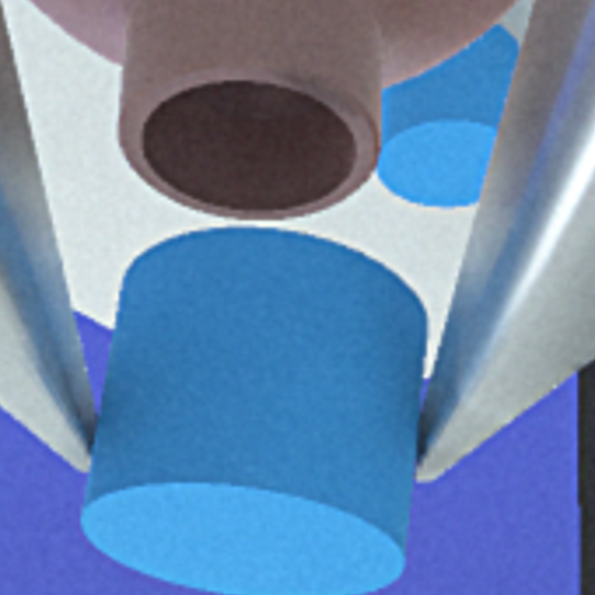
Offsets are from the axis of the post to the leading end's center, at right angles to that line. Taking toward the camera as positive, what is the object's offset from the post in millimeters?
-2 mm
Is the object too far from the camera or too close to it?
Too far from the camera, by 2 mm.
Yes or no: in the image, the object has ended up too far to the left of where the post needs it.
No
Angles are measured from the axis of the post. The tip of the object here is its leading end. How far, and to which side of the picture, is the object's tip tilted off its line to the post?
5° to the right
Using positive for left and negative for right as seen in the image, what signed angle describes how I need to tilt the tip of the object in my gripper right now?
5°
